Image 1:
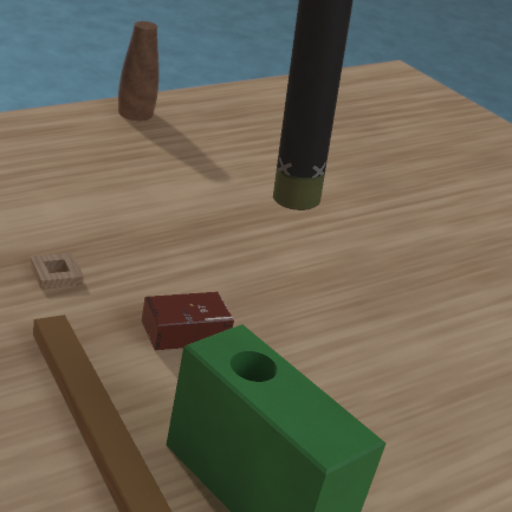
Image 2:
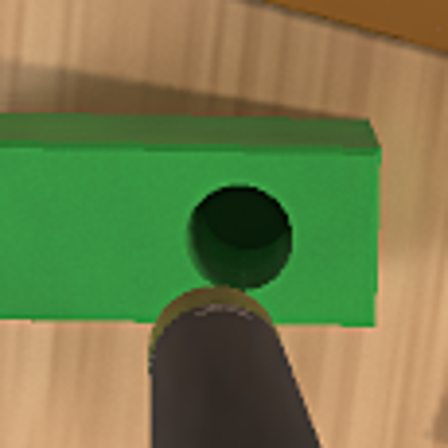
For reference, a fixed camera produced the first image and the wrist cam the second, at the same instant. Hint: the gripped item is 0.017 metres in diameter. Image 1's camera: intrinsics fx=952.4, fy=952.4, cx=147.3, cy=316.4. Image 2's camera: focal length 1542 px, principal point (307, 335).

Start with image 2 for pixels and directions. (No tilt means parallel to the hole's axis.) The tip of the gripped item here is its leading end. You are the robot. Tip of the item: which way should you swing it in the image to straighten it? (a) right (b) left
a
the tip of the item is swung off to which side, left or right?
left
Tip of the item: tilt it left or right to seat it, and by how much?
Right by 6°
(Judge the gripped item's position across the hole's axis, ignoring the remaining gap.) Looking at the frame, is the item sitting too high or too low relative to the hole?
Too low
